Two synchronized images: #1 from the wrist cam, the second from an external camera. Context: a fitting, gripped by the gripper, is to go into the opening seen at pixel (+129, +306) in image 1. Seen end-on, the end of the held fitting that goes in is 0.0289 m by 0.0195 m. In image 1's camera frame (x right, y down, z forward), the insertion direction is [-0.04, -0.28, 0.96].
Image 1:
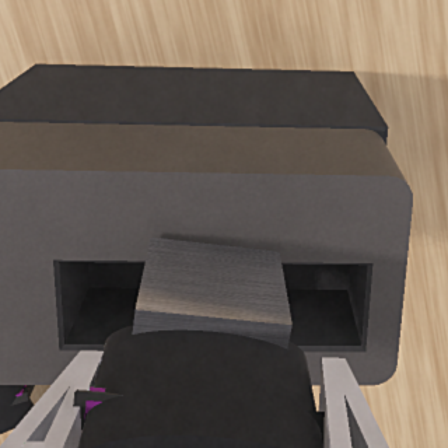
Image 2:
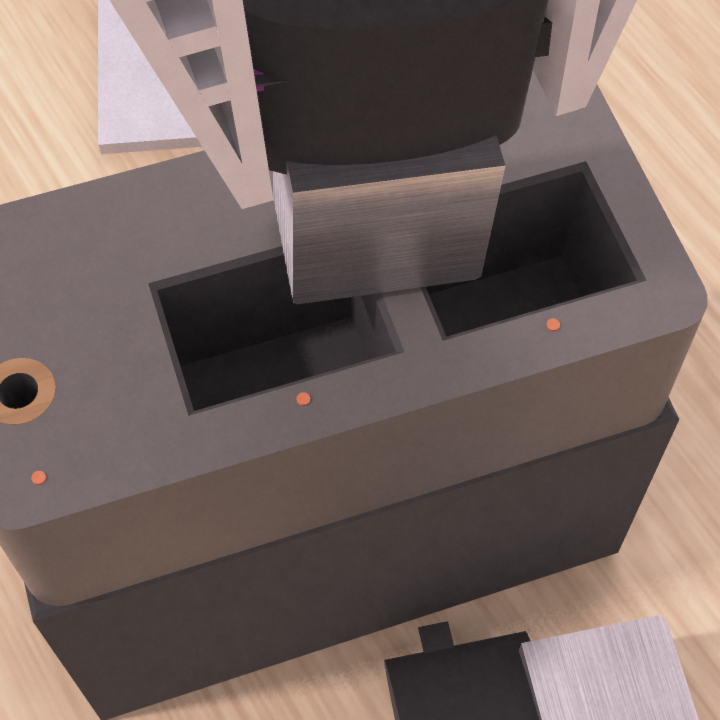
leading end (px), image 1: [209, 280]
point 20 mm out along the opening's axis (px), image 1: [112, 361]
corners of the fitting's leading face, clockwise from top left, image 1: [154, 237], [275, 251], [262, 321], [144, 309]
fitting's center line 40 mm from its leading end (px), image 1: [206, 402]
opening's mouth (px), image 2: [274, 317]
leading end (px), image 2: [375, 241]
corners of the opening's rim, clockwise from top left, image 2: [156, 286], [350, 232], [396, 348], [193, 408]
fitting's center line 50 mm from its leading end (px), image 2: [395, 14]
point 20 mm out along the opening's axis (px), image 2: [266, 244]
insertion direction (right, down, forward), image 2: [0.00, 0.48, 0.88]
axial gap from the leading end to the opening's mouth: 1 mm
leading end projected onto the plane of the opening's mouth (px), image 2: [375, 244]
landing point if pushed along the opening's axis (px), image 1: [210, 278]
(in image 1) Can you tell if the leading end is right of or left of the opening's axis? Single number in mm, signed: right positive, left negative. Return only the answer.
17
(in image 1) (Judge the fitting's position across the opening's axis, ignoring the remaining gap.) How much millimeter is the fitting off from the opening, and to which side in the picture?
17 mm to the right
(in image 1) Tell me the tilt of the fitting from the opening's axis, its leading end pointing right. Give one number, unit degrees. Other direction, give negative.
-3
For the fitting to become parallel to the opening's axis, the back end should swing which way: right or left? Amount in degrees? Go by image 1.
left, 3°
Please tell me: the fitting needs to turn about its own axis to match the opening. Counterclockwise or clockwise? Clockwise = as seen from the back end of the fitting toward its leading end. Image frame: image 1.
counterclockwise
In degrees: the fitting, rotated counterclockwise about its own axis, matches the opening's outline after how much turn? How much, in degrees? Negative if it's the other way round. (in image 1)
8
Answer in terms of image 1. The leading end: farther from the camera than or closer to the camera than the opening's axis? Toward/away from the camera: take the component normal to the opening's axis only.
closer
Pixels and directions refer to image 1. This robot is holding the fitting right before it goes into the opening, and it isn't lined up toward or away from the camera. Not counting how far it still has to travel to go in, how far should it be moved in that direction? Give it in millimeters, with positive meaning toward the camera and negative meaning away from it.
-11 mm
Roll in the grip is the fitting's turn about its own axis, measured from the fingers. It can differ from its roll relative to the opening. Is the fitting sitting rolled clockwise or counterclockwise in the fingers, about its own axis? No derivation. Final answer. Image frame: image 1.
clockwise
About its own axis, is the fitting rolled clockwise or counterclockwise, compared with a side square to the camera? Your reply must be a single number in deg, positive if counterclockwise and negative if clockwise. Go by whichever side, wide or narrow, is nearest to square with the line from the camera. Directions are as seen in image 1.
-7
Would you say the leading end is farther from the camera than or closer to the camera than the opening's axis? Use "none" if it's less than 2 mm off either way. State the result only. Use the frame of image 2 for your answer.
farther
